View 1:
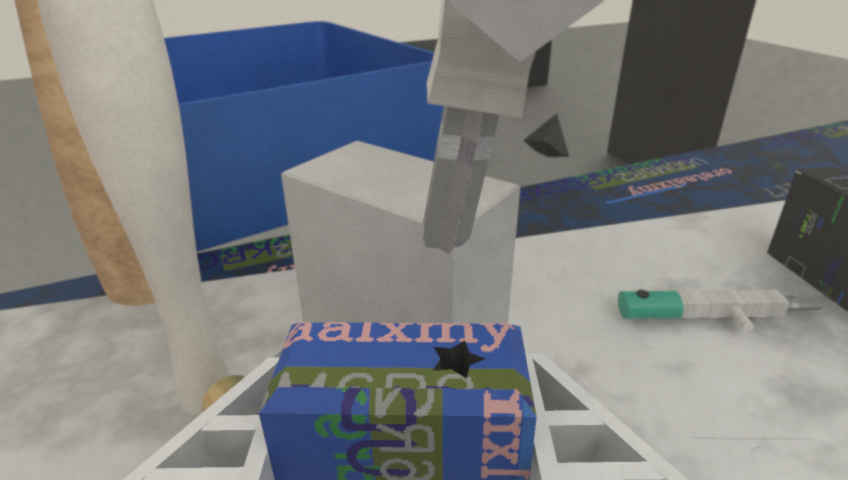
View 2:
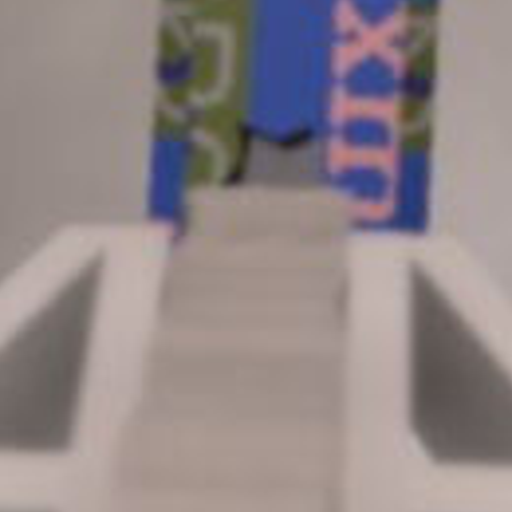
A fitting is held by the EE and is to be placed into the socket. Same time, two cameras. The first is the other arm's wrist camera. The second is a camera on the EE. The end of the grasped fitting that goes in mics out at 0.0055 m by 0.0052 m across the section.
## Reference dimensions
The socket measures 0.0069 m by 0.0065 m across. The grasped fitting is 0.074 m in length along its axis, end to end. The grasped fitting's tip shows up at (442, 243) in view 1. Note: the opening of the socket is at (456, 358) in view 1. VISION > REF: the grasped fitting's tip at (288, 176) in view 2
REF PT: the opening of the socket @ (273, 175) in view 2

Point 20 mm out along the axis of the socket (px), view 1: (458, 211)
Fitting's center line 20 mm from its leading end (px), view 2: (265, 322)
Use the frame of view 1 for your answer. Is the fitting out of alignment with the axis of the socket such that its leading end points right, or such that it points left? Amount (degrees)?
10 degrees left
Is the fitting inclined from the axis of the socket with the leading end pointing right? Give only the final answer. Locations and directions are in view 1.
No
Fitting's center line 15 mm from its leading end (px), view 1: (469, 110)
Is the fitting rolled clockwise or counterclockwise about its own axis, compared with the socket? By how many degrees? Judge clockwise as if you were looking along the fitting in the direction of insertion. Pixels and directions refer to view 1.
2 degrees counterclockwise
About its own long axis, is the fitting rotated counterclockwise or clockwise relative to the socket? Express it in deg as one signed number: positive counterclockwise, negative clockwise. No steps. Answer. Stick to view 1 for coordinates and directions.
2
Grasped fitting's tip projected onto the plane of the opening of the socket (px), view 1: (442, 352)
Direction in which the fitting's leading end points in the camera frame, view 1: [-0.16, 0.84, 0.51]
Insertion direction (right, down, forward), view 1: [0.02, 0.86, 0.50]
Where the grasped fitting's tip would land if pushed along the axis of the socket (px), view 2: (294, 145)
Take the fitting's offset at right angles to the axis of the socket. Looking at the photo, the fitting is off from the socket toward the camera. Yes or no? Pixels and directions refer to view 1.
No
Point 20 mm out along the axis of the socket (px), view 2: (261, 222)
